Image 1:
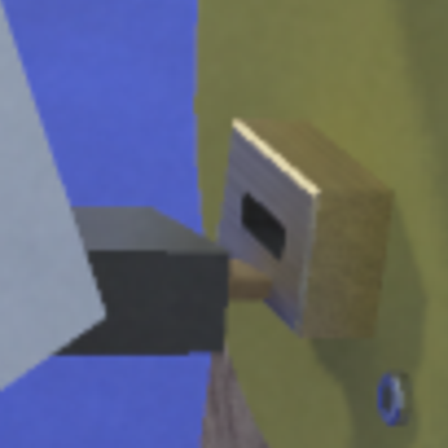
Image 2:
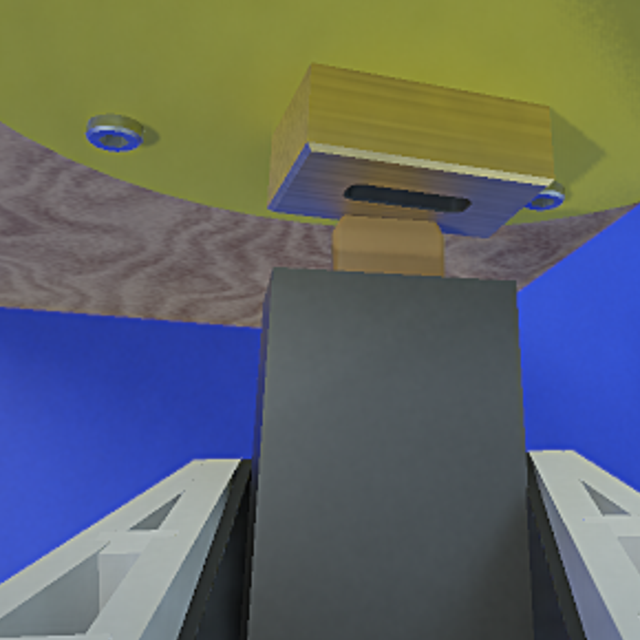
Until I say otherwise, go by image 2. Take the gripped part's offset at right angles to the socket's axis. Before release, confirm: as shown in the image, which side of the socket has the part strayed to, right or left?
Left
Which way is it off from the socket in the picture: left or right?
Left
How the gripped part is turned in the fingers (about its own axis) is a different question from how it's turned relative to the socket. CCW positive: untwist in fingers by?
+11°
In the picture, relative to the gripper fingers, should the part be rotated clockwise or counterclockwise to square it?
It should be rotated counterclockwise.
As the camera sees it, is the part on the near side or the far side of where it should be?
the far side
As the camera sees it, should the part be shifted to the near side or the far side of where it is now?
the near side
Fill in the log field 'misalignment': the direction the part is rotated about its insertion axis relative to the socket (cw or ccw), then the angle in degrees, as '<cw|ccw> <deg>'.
ccw 8
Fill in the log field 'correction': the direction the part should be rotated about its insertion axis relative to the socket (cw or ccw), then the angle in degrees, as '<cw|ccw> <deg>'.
cw 8
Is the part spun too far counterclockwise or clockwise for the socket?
Counterclockwise
